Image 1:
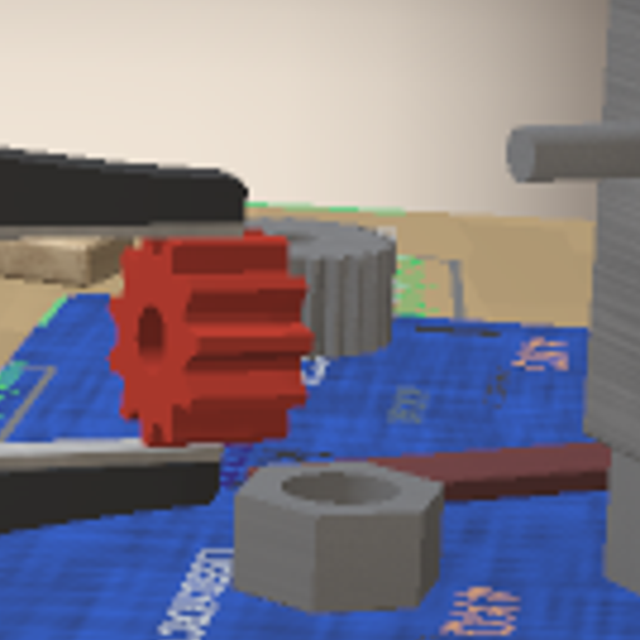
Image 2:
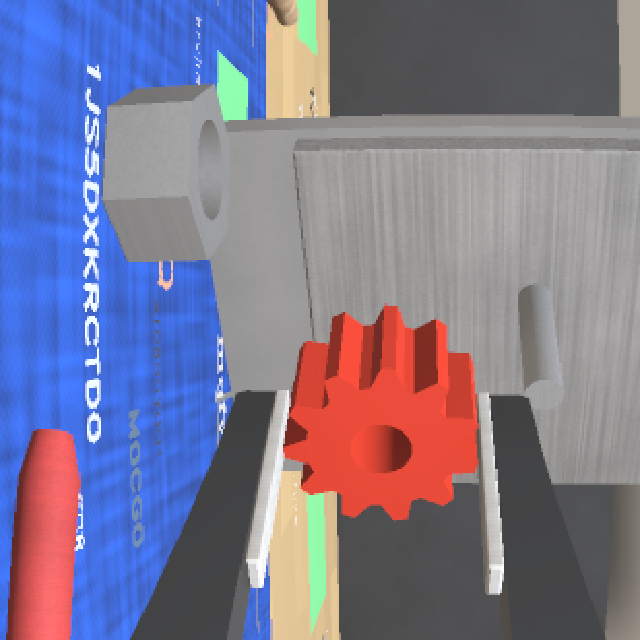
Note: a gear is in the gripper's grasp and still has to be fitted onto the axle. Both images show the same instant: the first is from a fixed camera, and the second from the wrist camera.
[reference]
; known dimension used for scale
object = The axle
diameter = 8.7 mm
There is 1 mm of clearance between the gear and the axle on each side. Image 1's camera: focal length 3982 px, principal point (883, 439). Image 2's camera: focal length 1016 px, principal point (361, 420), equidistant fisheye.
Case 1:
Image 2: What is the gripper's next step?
Tilt the gear's tail end 2° left, pivoting on its leading end. Shift the gear 32 mm right and 26 mm away from the camera. Then push it straight on.
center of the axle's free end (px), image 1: (520, 154)
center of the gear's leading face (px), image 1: (266, 336)
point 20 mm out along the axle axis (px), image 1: (406, 159)
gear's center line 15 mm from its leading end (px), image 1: (178, 338)
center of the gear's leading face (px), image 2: (384, 382)
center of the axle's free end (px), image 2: (544, 395)
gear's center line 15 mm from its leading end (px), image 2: (381, 433)
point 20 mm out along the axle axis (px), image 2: (549, 454)
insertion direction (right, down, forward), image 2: [0.08, -0.64, 0.77]
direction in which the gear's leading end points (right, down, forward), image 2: [0.05, -0.62, 0.79]
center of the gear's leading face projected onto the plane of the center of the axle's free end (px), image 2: (393, 297)
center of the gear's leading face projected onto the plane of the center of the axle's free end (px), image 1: (429, 324)
